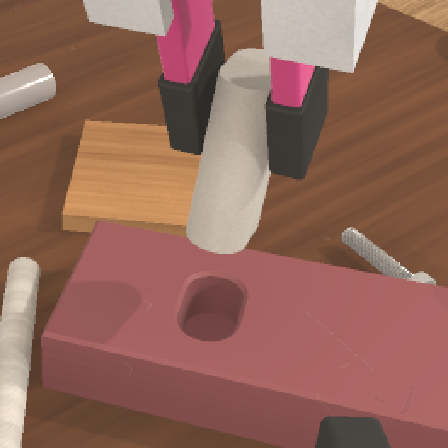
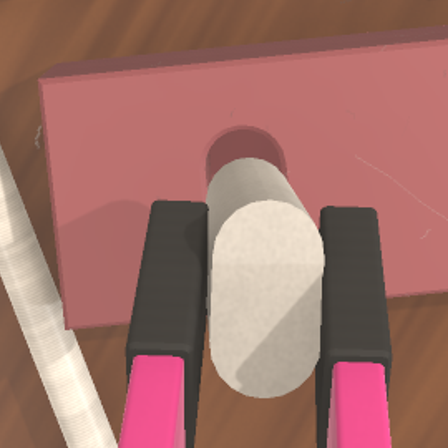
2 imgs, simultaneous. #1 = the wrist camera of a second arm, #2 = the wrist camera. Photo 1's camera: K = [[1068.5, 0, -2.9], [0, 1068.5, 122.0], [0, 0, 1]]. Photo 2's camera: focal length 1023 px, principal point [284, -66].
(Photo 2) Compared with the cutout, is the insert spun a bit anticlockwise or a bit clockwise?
clockwise
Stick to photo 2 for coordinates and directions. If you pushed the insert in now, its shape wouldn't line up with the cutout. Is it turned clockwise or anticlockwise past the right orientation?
It's turned clockwise past it.
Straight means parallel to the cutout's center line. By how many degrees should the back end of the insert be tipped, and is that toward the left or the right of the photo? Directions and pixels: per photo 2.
4°, toward the left.
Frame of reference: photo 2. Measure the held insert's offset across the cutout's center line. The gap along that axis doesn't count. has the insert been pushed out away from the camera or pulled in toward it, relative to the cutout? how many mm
pulled in toward the camera, 1.1 mm
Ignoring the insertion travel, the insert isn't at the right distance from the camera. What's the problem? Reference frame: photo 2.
It's too close to the camera.
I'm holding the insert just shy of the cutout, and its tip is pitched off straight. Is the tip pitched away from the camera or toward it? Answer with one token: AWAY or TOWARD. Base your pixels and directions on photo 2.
AWAY
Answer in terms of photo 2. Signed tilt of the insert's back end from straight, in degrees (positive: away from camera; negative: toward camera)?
-8°
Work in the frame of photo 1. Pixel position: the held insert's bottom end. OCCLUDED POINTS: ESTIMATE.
[222, 227]
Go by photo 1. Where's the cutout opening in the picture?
[210, 304]
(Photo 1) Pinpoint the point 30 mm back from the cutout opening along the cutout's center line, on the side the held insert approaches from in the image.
[219, 206]
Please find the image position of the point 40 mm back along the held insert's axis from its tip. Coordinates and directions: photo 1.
[257, 72]
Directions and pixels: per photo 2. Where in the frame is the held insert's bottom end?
[247, 231]
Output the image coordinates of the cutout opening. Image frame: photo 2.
[245, 194]
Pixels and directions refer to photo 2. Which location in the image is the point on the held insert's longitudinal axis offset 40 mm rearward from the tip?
[266, 296]
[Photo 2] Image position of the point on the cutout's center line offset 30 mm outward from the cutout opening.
[240, 252]
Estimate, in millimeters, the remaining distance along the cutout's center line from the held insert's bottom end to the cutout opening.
23.4 mm
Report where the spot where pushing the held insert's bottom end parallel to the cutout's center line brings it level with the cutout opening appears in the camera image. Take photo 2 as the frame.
[250, 189]
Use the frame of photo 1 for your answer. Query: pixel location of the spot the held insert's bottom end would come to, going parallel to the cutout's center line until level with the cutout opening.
[215, 302]
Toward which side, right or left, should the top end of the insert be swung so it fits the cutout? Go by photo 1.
left
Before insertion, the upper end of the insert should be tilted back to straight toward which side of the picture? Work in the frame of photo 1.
Left
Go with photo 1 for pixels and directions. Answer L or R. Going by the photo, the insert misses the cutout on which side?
R
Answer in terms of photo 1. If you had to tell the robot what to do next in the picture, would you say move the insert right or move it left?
I'd say move it left.
